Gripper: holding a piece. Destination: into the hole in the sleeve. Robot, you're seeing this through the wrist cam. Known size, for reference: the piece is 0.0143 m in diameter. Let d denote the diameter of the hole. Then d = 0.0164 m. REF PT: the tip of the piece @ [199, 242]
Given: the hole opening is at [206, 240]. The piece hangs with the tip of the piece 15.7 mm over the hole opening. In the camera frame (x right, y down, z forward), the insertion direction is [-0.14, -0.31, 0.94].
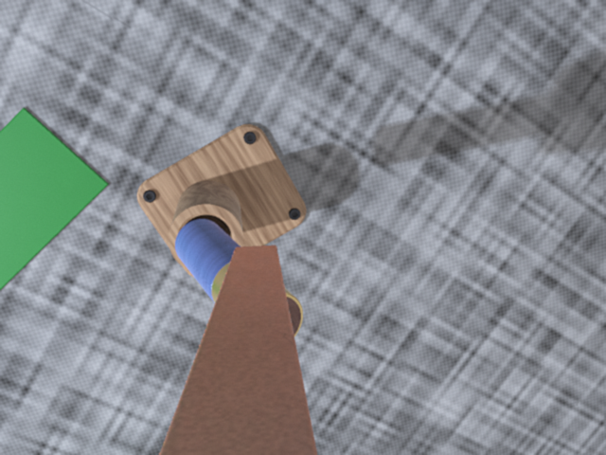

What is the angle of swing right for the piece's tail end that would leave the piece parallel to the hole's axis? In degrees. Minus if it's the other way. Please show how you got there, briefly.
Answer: Tip at [199, 242]
20 mm back along its center line: [223, 268]
If it were straight, that would be at [195, 268]
The difference has a component of 28.3 px right
At about 3.96 px/mm, that's 28.3 / 3.96 = 7.1 mm
Its tail end leans asin(7.1 / 20) = 21° that way, so its tip points left
Answer: -21

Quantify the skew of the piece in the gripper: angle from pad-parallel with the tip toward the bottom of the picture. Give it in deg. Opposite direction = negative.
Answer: 0

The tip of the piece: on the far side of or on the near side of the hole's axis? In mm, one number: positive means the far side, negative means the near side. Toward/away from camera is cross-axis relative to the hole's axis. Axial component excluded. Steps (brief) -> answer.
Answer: Tip at [199, 242], hole at [206, 240]
Gap along the axis ≈ 15.7 mm
Pushed straight in, it lands at [201, 225]
Its miss has a component of 13.8 px to the near side
Scale that way ≈ 2.99 px/mm
Offset = 13.8 / 2.99 = 4.6 mm
Answer: -4.6
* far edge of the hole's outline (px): [203, 263]
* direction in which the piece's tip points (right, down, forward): [-0.48, -0.32, 0.82]
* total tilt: 21°
